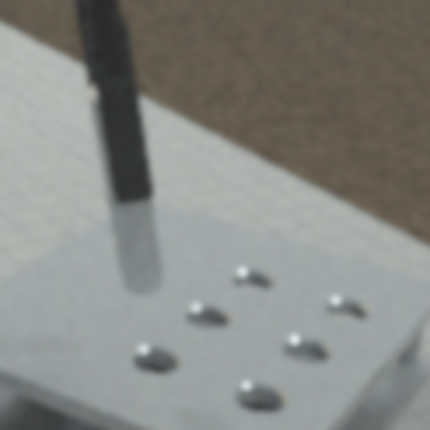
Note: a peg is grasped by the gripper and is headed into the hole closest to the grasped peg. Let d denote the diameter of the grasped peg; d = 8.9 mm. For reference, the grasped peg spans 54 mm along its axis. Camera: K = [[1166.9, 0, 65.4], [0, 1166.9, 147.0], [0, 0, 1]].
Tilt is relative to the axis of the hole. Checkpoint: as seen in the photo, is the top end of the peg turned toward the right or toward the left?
left

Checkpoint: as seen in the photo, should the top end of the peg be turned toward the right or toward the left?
right

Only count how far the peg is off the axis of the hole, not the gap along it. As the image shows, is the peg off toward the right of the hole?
No

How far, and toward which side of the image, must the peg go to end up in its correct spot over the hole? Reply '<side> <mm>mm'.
right 4.0mm

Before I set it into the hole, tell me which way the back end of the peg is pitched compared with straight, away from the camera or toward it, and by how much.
Toward the camera by 24°

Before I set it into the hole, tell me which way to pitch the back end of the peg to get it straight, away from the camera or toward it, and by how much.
Away from the camera by 24°

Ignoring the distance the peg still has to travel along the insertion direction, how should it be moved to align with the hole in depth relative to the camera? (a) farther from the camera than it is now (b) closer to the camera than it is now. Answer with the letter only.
a

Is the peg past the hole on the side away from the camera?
No

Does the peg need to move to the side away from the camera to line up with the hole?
Yes
